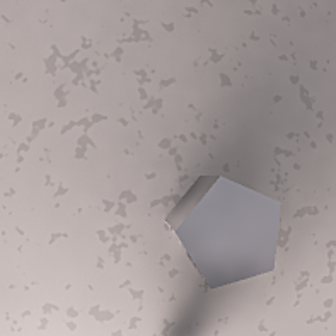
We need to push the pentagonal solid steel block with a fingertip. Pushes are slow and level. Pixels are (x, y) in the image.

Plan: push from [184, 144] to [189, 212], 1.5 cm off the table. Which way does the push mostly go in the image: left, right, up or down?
down

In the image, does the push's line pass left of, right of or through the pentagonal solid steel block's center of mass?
Left of it

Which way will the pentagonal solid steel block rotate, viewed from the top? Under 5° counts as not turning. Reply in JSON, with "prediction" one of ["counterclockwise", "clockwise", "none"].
{"prediction": "counterclockwise"}
